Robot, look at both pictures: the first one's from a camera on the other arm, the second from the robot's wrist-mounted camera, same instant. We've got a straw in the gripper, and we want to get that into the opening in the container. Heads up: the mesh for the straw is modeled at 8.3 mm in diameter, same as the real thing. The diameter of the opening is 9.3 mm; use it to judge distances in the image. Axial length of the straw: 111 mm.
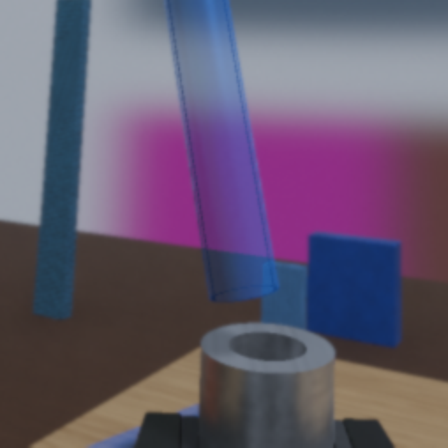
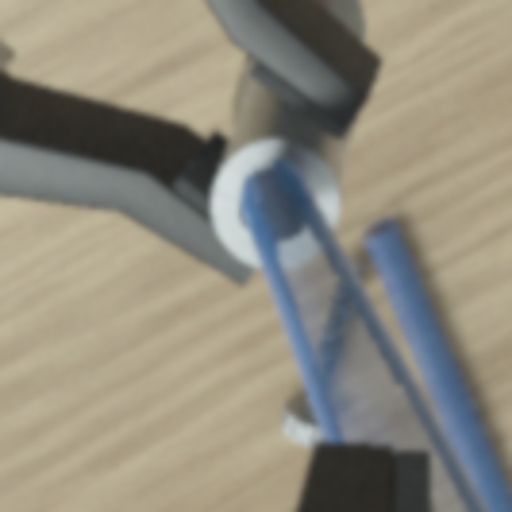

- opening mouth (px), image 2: (275, 204)
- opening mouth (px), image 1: (267, 345)
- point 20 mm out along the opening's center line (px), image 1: (271, 173)
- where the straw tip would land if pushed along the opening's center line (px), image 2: (278, 176)
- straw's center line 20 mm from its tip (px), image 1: (216, 122)
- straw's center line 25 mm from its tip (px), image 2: (303, 260)
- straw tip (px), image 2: (273, 195)
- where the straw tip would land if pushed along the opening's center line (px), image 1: (242, 350)
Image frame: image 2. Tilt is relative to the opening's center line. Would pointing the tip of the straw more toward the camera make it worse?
No
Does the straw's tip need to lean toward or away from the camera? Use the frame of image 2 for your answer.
It needs to lean toward the camera.
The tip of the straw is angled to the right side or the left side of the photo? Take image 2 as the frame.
It is angled to the left side.
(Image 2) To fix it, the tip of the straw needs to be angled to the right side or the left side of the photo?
It needs to be angled to the right side.
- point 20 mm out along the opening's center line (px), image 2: (260, 274)
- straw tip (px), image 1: (244, 293)
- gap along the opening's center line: 6.3 mm
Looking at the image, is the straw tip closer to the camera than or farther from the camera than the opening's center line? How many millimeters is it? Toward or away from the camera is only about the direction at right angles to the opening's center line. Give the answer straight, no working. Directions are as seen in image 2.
3.4 mm closer
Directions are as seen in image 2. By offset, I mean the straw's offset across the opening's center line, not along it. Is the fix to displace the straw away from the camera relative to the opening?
Yes
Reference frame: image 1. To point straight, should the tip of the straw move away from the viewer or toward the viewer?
away
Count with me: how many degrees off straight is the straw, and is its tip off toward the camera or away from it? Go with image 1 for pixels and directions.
6 degrees, toward the camera.
